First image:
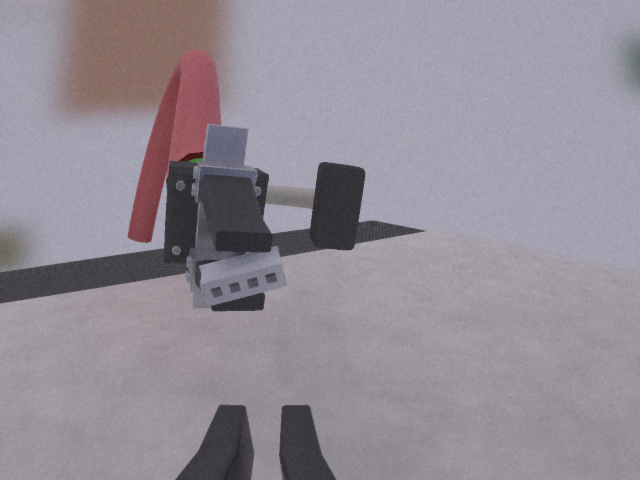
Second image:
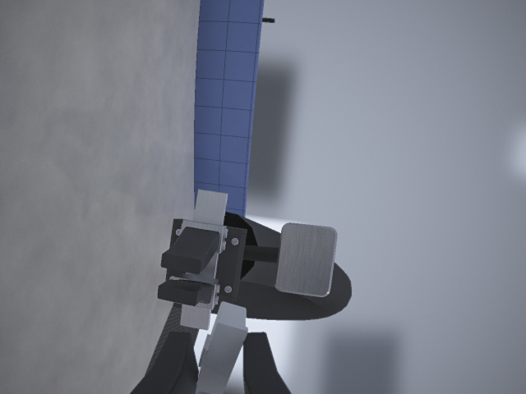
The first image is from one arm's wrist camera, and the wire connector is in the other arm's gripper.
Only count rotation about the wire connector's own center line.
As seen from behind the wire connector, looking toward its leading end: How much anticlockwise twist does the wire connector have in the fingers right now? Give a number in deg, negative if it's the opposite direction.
-20.0

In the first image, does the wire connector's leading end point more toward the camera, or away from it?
Toward
